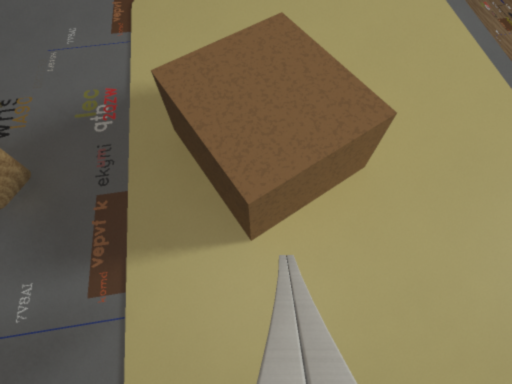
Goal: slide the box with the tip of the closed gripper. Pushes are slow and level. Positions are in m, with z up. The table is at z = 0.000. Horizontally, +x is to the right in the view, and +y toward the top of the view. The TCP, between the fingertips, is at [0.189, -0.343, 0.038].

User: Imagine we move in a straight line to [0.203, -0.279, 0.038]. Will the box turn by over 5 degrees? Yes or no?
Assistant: Yes

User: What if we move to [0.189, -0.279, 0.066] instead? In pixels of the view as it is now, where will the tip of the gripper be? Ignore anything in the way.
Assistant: [284, 69]

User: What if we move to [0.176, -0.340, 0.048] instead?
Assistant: [248, 244]

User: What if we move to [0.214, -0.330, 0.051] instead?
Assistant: [360, 211]

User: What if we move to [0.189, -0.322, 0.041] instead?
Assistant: [283, 203]

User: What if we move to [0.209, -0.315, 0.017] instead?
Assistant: [324, 211]

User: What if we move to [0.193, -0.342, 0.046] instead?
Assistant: [299, 251]
